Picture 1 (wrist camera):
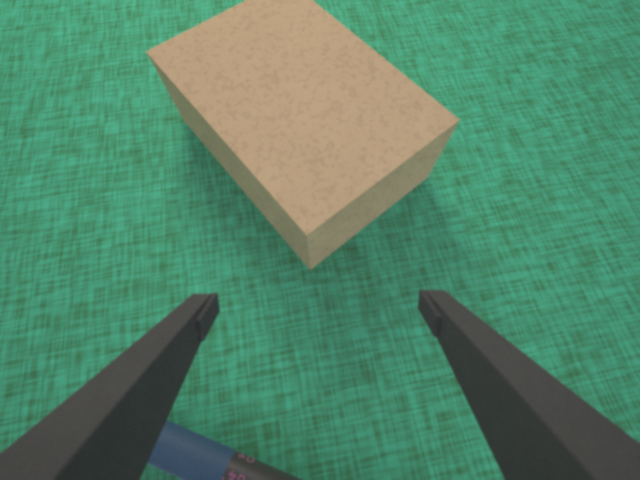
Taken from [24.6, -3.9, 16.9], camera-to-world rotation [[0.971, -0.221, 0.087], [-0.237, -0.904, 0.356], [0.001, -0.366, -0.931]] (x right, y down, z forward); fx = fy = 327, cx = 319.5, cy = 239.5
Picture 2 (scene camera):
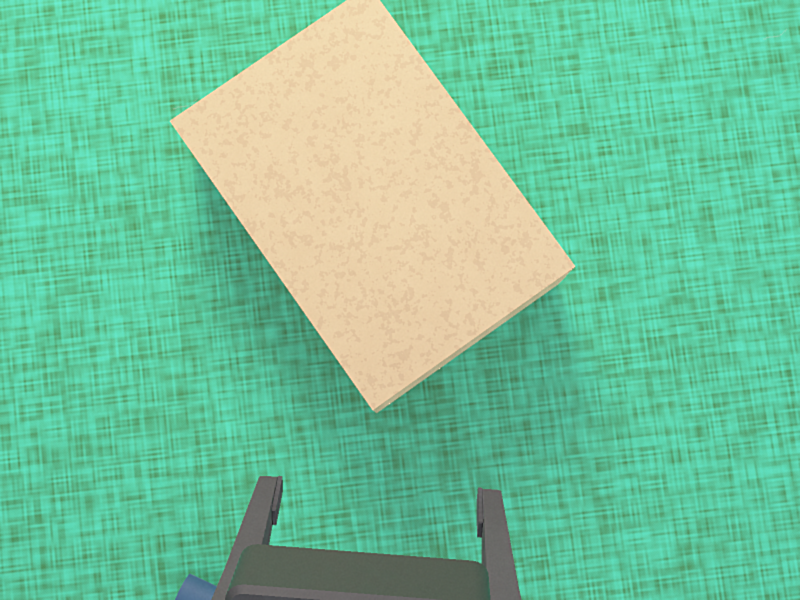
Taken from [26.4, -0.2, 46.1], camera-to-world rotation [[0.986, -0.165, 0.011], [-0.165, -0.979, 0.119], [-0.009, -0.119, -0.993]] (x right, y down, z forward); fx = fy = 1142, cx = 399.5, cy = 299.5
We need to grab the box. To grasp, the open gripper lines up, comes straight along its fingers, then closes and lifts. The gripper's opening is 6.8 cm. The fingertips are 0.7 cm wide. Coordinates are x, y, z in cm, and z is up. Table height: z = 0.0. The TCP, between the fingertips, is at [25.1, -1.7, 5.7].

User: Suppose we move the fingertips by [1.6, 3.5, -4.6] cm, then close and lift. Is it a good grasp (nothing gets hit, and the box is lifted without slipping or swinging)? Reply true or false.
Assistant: false

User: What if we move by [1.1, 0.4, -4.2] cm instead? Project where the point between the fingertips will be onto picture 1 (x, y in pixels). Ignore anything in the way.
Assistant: [340, 304]

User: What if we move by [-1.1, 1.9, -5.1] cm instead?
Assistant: [289, 288]

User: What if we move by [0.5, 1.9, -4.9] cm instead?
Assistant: [320, 279]

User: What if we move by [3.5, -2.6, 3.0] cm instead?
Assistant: [488, 347]

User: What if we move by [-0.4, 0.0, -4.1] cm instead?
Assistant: [310, 319]

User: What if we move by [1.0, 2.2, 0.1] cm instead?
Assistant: [330, 234]
